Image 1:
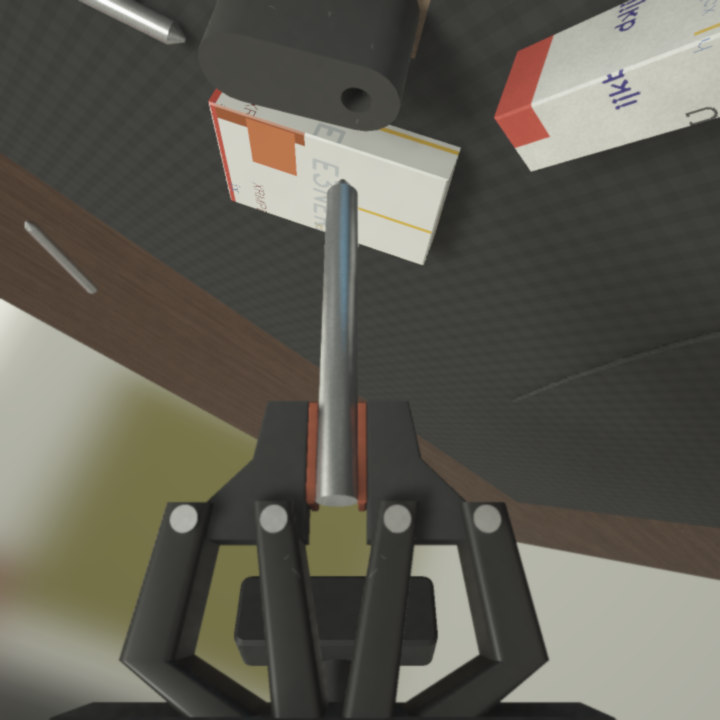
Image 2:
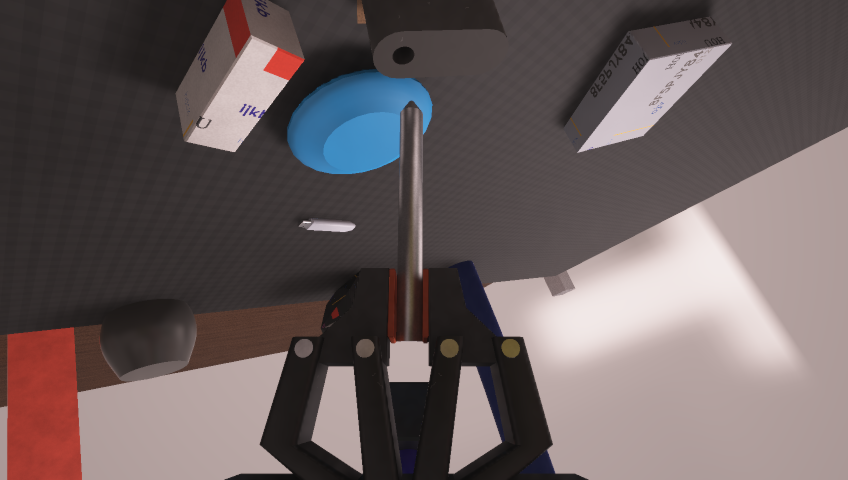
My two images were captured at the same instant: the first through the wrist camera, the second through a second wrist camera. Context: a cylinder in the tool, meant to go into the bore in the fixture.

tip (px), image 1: x=342, y=181
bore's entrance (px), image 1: x=356, y=100
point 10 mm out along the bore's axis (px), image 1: x=348, y=131
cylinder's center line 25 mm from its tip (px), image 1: x=341, y=266
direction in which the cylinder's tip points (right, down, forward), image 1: [0.00, -0.88, 0.48]
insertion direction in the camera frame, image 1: [0.19, -0.91, 0.36]
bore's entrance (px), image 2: x=403, y=55
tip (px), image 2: x=411, y=102
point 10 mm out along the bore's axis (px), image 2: x=408, y=77
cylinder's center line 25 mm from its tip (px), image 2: x=410, y=172
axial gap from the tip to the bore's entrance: 23 mm
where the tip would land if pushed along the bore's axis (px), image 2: x=399, y=51
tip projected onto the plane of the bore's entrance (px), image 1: x=361, y=108

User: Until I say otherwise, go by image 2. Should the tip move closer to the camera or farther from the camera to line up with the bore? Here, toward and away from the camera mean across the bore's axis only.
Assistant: farther

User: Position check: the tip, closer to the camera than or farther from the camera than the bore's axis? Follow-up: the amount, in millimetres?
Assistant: 2 mm closer

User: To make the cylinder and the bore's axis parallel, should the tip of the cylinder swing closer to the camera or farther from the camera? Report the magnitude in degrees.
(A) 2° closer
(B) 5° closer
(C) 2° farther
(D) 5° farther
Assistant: D

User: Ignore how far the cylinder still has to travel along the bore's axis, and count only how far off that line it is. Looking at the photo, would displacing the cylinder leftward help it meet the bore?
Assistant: No

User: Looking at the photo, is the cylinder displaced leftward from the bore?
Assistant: Yes

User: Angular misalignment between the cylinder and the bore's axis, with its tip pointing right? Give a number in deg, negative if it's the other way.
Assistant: 12

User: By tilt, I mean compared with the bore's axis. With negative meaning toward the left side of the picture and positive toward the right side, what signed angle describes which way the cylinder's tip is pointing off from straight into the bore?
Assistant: +12°
